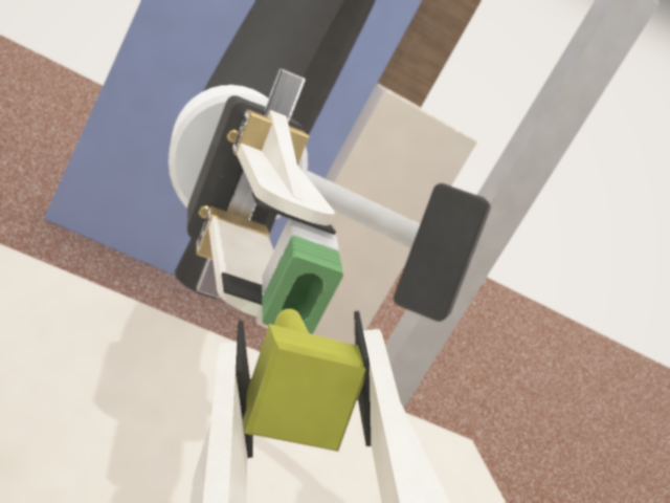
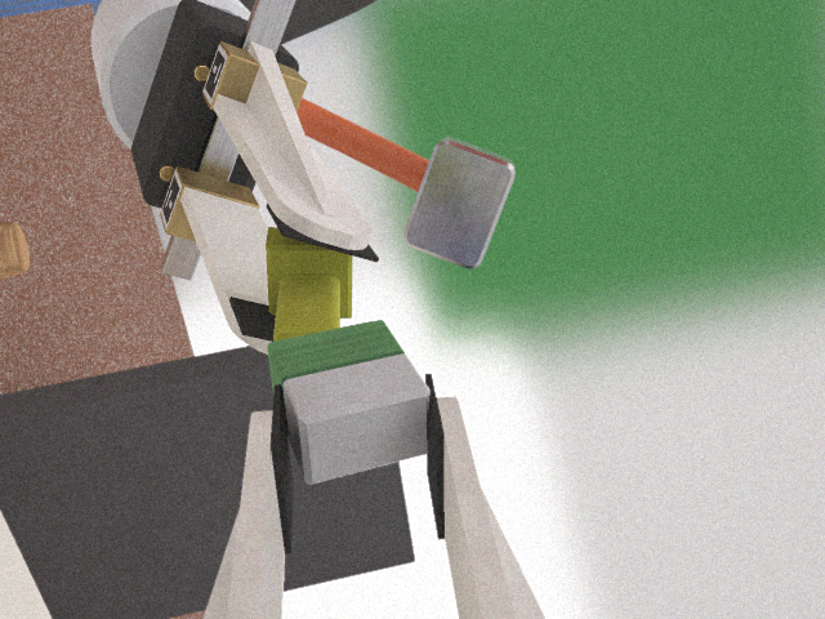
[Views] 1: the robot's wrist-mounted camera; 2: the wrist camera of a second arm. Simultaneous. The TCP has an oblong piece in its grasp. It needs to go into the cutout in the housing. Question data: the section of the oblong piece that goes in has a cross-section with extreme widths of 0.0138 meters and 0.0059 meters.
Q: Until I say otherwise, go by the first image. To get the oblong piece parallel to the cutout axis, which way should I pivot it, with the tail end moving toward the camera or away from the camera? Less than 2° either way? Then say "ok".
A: away
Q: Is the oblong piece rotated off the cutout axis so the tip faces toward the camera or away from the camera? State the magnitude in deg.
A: 14° away
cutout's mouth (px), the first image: (302, 298)
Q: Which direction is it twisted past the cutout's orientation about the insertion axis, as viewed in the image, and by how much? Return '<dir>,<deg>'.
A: counterclockwise,3
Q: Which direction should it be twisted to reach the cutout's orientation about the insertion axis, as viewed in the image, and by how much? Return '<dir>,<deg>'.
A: clockwise,3
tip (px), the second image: (306, 340)
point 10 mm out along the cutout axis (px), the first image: (304, 321)
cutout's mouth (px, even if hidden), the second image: (329, 363)
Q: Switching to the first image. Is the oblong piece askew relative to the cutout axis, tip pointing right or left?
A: left
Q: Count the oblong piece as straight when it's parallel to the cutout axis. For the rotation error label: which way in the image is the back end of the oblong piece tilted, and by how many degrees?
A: Right, 8°
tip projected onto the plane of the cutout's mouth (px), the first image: (280, 292)
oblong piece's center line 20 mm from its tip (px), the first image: (296, 370)
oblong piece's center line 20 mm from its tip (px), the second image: (309, 291)
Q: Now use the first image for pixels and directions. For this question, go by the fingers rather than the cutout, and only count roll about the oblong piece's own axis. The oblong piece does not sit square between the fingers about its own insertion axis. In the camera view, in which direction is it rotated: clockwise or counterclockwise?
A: Clockwise
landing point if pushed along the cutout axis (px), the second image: (331, 389)
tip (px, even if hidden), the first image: (282, 335)
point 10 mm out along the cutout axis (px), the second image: (315, 336)
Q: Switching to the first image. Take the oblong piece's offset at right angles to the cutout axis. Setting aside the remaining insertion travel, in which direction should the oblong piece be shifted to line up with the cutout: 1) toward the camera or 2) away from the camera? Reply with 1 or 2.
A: 2
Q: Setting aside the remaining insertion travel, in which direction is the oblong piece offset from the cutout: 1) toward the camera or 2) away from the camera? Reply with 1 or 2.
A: 1
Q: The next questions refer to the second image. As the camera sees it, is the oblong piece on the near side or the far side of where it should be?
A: the far side
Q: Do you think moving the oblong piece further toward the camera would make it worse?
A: No
